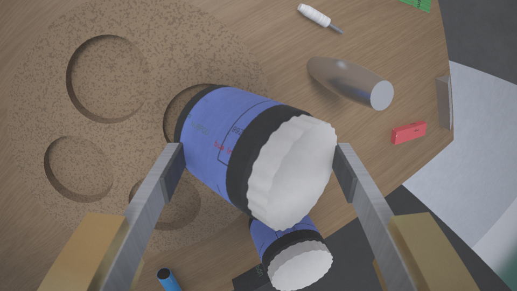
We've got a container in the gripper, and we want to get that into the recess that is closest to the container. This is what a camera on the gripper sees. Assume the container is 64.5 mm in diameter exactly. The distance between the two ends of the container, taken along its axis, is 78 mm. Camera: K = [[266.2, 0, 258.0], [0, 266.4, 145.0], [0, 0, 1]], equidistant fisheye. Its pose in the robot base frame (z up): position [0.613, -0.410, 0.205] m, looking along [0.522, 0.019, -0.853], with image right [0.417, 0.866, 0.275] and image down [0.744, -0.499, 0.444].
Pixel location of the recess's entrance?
[205, 125]

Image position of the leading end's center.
[213, 130]

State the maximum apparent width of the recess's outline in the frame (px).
85 px

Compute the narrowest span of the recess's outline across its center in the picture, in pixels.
78 px

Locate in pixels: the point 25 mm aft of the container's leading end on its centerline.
[237, 143]

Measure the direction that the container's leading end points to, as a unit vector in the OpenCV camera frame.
[-0.71, -0.36, 0.60]

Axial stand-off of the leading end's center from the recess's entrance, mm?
21.6 mm

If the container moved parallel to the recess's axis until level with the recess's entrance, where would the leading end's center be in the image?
[209, 119]

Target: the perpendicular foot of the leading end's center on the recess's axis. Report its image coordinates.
[208, 137]

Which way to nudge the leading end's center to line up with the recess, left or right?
Left

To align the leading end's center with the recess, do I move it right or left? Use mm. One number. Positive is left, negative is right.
+4.4

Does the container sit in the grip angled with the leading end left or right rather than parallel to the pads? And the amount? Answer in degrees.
Left, 46 degrees

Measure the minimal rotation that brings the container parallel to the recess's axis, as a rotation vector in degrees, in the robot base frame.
[26, -15, 0]

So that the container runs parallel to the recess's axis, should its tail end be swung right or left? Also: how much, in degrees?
Left, 29 degrees

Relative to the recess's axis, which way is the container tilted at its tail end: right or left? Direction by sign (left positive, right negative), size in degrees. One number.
-29

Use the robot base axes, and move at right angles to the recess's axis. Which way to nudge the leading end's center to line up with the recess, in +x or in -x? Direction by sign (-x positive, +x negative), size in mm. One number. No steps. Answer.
-2.8

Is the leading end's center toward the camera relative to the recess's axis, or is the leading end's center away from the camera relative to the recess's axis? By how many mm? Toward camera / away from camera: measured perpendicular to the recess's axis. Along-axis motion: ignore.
Toward, 4.1 mm

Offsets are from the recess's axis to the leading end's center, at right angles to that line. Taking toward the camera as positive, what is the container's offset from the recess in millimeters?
4.1 mm

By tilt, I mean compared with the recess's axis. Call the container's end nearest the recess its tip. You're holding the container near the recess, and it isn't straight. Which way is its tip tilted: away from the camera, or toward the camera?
toward

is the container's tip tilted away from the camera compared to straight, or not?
no

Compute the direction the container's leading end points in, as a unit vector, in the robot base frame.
[-0.25, -0.43, -0.87]

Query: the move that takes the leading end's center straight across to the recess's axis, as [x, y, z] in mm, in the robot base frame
[2.8, -5.3, 0.0]
